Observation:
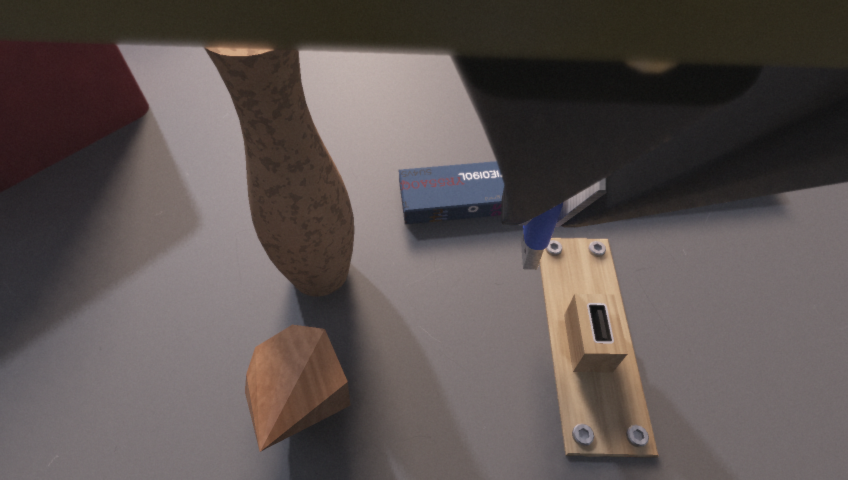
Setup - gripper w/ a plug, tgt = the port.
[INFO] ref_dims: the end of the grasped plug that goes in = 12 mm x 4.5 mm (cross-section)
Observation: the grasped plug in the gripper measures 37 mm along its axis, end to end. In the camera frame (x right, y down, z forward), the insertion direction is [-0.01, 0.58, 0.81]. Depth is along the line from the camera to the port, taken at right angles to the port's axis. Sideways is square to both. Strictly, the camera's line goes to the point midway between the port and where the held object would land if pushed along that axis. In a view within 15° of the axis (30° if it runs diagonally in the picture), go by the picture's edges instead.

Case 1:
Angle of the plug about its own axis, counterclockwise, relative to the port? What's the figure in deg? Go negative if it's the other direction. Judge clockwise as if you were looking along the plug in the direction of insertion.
-1
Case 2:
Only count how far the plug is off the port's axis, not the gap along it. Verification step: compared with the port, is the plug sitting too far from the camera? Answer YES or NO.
YES
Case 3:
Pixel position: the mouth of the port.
(600, 322)
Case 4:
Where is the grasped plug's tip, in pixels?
(528, 254)
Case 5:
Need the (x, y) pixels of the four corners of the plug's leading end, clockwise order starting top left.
(520, 239), (534, 239), (537, 270), (522, 269)
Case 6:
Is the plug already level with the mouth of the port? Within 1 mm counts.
No
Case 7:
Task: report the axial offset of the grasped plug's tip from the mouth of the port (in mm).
5.9 mm
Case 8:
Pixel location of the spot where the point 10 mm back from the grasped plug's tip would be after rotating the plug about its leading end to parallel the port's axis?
(534, 236)
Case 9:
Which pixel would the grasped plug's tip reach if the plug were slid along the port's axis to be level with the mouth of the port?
(525, 264)
